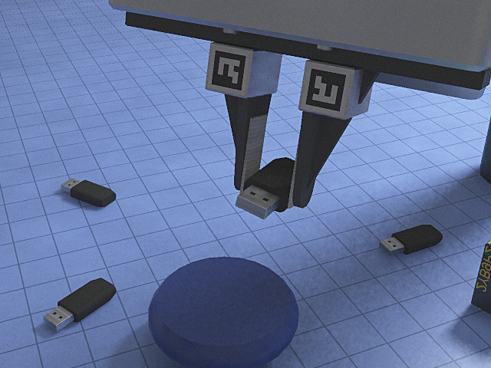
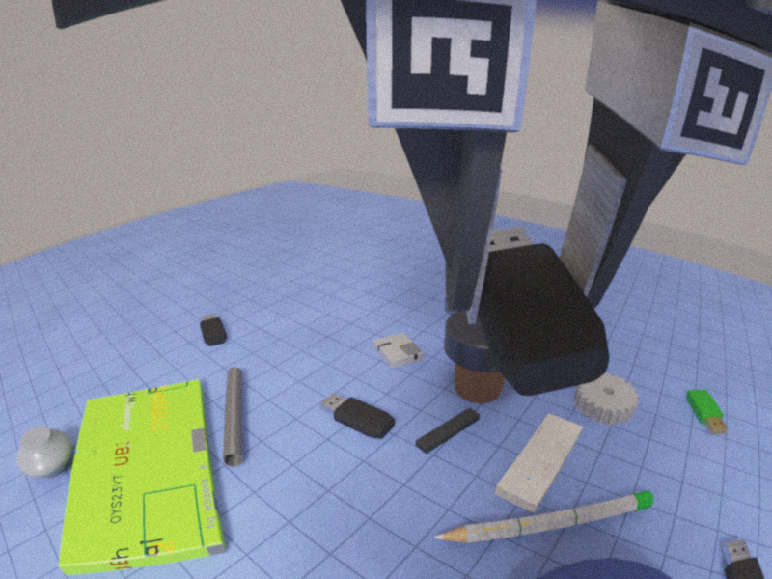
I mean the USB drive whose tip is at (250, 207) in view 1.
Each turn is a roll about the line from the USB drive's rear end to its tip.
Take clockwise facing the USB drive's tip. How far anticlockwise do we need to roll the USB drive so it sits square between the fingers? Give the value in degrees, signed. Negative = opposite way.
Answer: 11

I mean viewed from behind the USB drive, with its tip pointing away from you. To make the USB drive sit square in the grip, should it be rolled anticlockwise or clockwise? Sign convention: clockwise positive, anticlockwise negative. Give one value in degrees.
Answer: 11

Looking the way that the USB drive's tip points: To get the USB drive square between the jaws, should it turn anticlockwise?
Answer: No

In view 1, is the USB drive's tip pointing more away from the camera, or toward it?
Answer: Toward

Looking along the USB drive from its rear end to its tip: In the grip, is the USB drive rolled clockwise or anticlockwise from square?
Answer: Anticlockwise
